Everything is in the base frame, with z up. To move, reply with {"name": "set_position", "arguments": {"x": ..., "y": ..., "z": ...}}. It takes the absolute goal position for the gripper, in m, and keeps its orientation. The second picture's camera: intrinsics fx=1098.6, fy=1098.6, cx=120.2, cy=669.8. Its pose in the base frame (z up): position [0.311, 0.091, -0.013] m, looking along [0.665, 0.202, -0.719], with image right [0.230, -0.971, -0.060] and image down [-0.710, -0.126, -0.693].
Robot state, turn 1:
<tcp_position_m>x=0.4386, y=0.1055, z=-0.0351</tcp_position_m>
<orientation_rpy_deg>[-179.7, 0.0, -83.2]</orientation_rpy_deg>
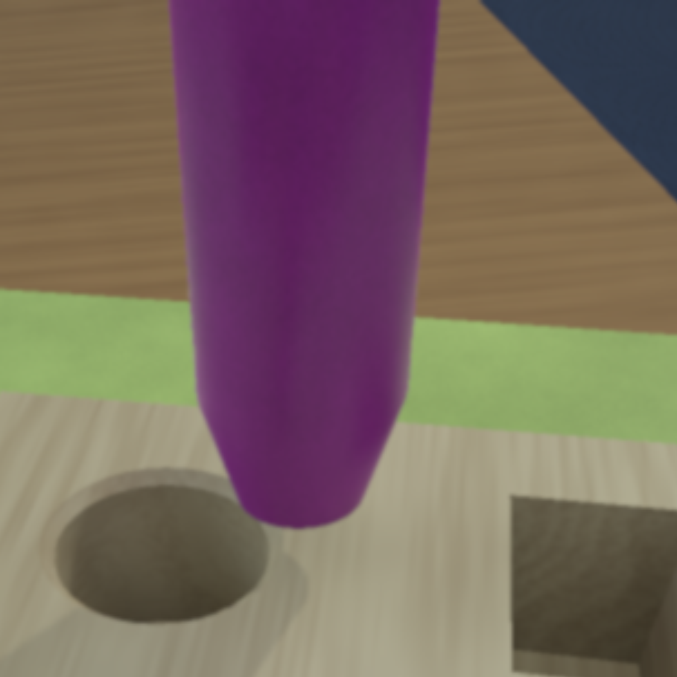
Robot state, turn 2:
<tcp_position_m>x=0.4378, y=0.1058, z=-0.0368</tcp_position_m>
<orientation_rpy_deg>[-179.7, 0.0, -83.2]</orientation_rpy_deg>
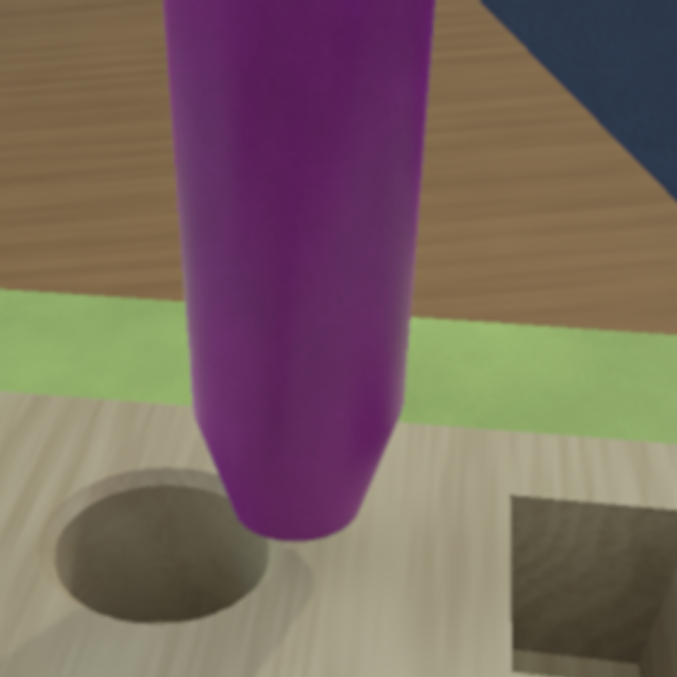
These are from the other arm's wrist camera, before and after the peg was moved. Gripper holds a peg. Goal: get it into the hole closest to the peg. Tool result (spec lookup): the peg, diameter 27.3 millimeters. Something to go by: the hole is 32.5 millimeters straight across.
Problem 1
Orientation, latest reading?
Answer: [-179.7, 0.0, -83.2]
